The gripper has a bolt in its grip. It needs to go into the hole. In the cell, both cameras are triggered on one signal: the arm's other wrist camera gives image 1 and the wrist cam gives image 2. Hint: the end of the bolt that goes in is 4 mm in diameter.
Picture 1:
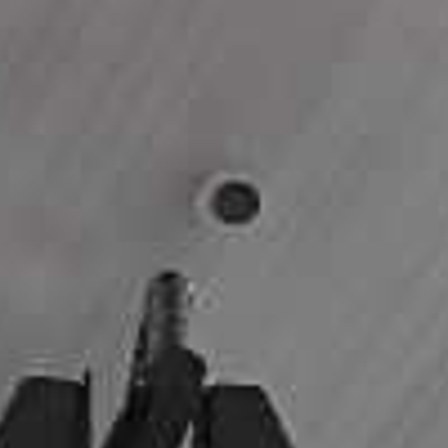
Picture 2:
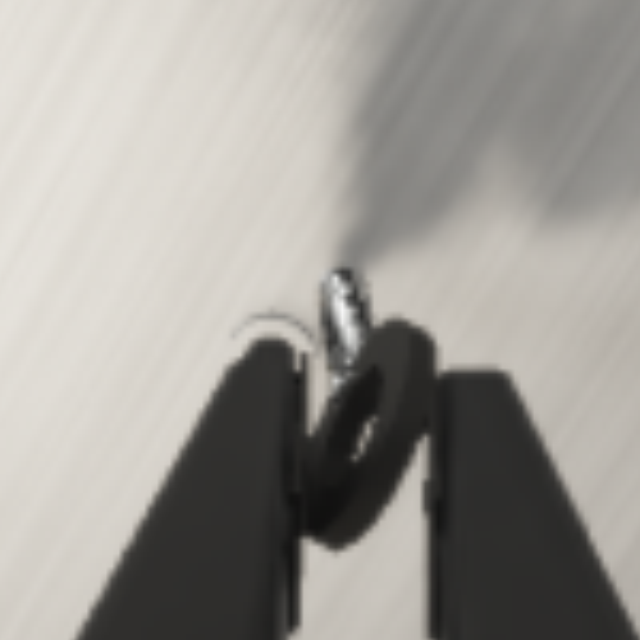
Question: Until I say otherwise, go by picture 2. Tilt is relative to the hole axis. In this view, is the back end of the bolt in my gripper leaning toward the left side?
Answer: No
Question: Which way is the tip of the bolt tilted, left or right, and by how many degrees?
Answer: Left, 5 degrees
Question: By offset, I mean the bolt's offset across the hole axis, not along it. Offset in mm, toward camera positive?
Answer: 7.7 mm
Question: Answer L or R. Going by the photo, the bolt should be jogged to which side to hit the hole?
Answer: L
